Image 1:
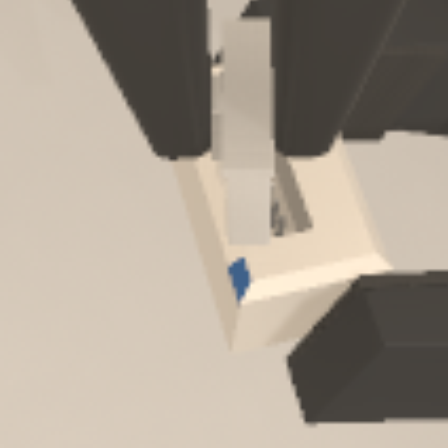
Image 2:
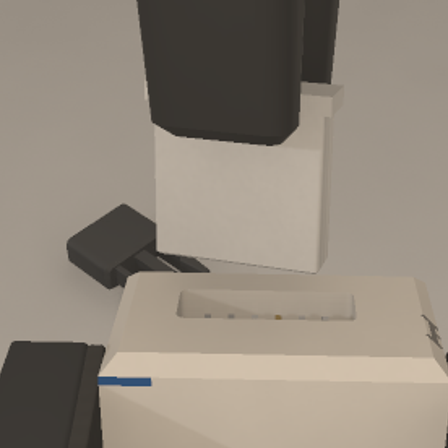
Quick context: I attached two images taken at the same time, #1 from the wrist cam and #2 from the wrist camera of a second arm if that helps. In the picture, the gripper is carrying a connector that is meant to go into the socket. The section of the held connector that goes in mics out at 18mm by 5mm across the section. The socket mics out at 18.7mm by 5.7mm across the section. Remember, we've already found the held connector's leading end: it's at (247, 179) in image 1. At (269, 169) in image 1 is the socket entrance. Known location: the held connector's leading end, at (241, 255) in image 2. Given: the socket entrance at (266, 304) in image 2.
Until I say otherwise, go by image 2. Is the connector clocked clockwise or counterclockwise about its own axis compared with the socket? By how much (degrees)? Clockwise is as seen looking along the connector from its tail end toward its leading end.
Clockwise, 16°
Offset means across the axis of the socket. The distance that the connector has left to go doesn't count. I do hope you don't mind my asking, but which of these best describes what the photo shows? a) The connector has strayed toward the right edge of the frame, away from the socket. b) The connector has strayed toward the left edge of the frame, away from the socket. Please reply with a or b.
b
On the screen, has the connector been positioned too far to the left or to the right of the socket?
It has been positioned too far to the left.
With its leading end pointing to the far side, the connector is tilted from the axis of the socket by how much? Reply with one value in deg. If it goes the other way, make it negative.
-6
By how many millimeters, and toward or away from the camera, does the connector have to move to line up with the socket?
4.0 mm toward the camera.
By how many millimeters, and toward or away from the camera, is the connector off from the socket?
4.0 mm away from the camera.
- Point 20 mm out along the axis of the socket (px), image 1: (287, 75)
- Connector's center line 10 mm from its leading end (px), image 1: (247, 134)
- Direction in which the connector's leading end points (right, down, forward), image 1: [0.02, 0.55, 0.84]
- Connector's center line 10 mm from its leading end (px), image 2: (243, 167)
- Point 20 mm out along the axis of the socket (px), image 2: (269, 127)
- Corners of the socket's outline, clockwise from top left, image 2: (180, 289), (353, 292), (357, 321), (175, 317)
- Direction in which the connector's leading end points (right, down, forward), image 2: [-0.03, 0.94, 0.33]
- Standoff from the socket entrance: 3.7 mm
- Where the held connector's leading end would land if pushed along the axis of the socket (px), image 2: (241, 285)
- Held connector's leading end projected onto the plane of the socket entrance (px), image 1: (244, 194)
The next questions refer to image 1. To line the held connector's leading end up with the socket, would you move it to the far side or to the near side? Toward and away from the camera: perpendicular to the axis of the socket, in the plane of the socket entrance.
Far side
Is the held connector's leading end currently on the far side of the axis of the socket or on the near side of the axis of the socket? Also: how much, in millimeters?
Near side, 4.2 mm
